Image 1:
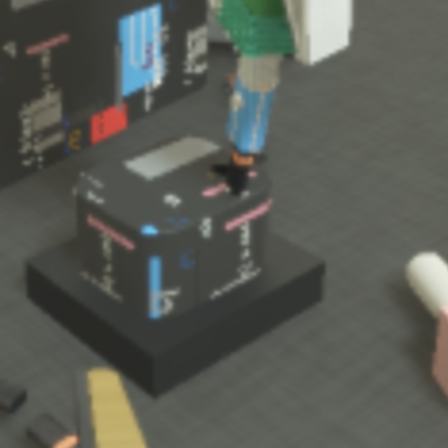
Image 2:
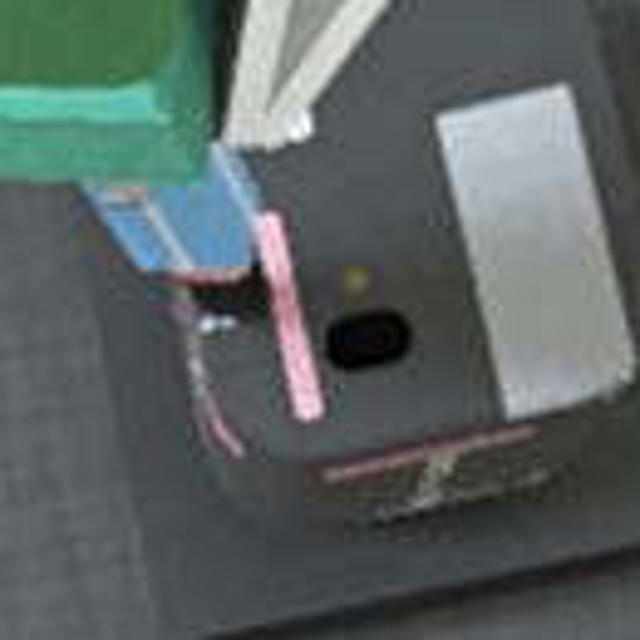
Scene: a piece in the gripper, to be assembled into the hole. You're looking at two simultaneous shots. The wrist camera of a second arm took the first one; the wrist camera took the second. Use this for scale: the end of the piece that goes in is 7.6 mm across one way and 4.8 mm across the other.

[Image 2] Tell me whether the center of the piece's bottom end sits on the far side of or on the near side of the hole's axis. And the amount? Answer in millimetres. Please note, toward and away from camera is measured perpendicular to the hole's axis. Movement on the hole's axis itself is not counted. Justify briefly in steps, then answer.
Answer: Image 2: tip at (235, 296), hole at (368, 340)
Image 1: tip at (235, 187), hole at (224, 170)
Let g be the gap along the axis, d the offset away from image 2's camera, and s the offset to the right in image 2
s ≈ -12.6 mm
In image 2 it looks 1.8 mm out along the axis: 0.34 g + 0.93 d + 0.1 s = 1.8
In image 1 it looks -4.8 mm out along the axis: 0.88 g - 0.22 d + 0.43 s = -4.8
Solving: g = 1.4 mm, d = 2.8 mm
So: Far side, 2.8 mm
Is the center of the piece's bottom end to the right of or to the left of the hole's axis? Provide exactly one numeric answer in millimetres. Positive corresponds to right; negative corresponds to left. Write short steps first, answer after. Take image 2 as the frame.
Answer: Tip at (235, 296), hole at (368, 340)
Gap along the axis ≈ 1.5 mm
Pushed straight in, it lands at (235, 302)
Its miss has a component of 136.0 px left
Scale that way ≈ 10.79 px/mm
Offset = 136.0 / 10.79 = 12.6 mm
So: -12.6
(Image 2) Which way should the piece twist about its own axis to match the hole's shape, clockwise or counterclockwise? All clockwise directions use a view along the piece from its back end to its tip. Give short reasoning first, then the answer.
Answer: Across its tip, its midline runs from (197, 294) to (274, 299)
Matched to the hole, that would run from (197, 309) to (274, 284)
So it's rolled about 22° clockwise
So: Counterclockwise
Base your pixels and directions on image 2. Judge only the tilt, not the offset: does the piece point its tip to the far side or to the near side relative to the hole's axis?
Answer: Far side
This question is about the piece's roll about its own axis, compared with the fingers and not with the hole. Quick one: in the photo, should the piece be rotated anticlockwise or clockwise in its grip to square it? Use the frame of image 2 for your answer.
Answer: It should be rotated anticlockwise in its grip.
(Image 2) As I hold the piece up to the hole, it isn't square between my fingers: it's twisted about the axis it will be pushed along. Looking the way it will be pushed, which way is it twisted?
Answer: Clockwise
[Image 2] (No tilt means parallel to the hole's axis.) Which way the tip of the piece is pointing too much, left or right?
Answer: It points too much to the right.
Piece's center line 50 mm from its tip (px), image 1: (264, 35)
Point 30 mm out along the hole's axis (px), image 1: (225, 76)
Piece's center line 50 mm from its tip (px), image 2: (86, 42)
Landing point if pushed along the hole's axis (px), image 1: (235, 192)
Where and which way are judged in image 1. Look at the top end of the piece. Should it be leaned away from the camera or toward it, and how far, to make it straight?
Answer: Away from the camera, 9 degrees
